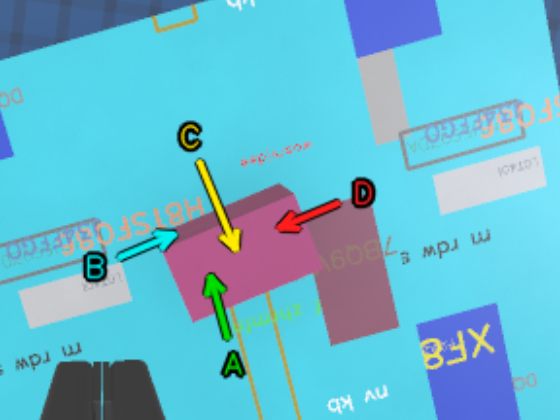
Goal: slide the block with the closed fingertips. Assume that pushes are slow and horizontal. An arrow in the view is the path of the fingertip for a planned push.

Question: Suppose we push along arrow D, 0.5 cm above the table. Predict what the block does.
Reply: It slides along with almost no turn.
